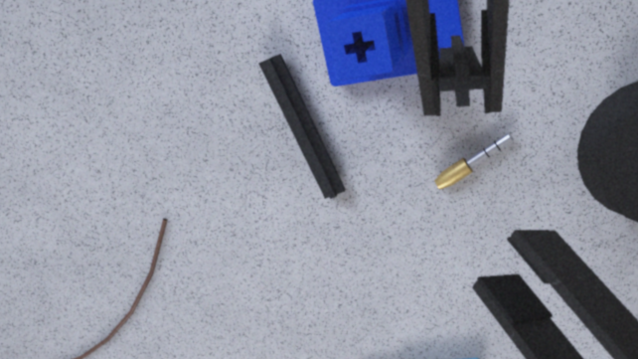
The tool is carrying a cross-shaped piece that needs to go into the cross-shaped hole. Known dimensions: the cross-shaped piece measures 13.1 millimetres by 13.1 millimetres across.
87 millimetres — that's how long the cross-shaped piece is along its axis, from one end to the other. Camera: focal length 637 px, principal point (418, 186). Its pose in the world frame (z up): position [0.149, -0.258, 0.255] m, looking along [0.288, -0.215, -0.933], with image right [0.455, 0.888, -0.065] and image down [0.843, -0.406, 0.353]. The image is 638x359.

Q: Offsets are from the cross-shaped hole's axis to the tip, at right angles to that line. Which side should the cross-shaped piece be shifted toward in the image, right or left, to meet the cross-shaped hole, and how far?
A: Left, 42.9 mm

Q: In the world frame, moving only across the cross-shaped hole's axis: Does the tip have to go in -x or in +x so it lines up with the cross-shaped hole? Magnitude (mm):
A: -x, 18.2 mm

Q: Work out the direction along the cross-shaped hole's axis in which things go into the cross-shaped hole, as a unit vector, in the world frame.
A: [0.00, 0.00, -1.00]

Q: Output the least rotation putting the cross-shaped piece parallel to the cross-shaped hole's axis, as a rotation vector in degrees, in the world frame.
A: [3, 2, 0]

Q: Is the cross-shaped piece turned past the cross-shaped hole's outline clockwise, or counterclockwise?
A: clockwise

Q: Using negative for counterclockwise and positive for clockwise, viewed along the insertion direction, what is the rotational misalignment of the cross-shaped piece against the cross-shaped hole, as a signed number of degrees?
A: +6°

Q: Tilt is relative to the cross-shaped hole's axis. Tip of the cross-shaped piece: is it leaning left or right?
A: Left.

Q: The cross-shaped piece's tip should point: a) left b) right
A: b

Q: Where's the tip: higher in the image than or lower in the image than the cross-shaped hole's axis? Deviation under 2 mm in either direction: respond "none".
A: none

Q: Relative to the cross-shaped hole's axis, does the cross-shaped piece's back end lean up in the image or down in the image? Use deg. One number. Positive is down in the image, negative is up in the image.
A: -3

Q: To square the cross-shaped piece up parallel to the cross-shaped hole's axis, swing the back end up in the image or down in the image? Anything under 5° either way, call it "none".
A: none

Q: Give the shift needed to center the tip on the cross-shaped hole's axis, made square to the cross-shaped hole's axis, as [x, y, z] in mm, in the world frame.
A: [-18.2, -38.9, 0.0]

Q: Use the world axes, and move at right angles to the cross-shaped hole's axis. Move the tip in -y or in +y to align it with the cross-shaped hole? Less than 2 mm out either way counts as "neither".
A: -y

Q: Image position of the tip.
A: (456, 51)

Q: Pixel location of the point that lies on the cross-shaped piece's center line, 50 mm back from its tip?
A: (459, 67)

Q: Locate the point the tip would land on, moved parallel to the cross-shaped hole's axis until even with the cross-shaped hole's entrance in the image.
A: (456, 44)

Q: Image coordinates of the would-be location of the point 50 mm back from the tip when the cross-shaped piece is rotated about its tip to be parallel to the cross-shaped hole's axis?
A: (454, 74)
